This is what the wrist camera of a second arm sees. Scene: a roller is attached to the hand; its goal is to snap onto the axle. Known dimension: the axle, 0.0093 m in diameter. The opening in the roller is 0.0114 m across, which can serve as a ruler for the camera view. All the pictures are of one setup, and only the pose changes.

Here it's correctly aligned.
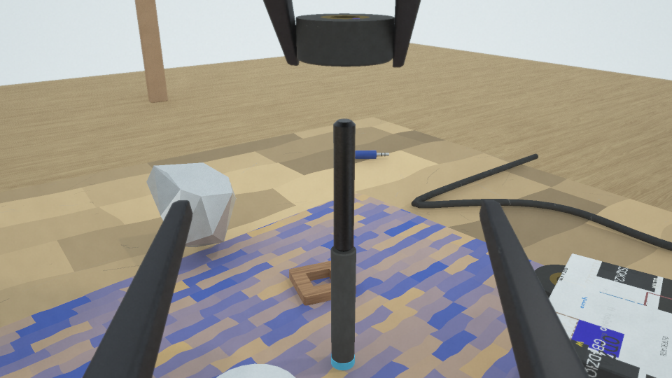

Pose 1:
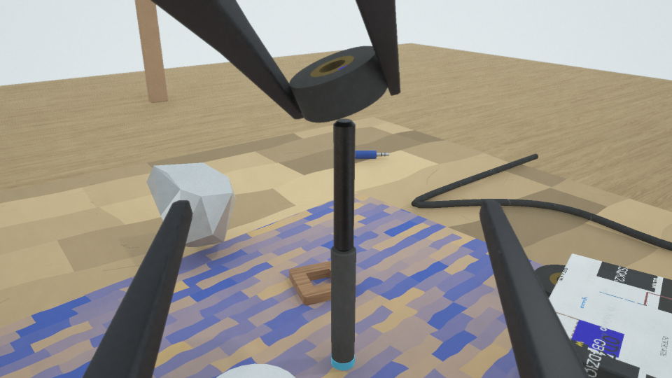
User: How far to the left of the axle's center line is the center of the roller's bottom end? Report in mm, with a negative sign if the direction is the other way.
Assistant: -0.5

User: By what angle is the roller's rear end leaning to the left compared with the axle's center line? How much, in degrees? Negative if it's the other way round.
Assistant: 21

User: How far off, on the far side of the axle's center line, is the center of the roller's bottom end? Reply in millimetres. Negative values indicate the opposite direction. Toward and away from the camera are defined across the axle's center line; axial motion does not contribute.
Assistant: 5.3

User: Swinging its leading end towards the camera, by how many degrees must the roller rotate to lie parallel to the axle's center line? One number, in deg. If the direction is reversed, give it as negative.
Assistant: 7
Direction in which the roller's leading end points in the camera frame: [0.36, 0.82, 0.45]
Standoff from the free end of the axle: 7.0 mm

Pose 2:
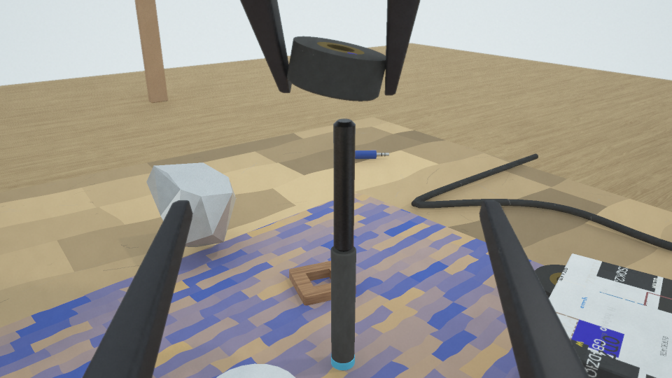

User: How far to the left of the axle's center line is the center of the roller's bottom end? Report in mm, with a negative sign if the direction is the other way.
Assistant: 4.8

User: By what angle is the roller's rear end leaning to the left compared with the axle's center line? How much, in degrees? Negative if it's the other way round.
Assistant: -11

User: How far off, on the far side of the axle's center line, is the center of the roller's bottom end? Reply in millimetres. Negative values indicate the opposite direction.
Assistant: 0.3

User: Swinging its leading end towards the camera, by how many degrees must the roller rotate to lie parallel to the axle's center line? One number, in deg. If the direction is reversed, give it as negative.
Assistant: 1
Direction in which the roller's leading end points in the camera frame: [-0.20, 0.90, 0.40]
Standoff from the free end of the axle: 13.8 mm
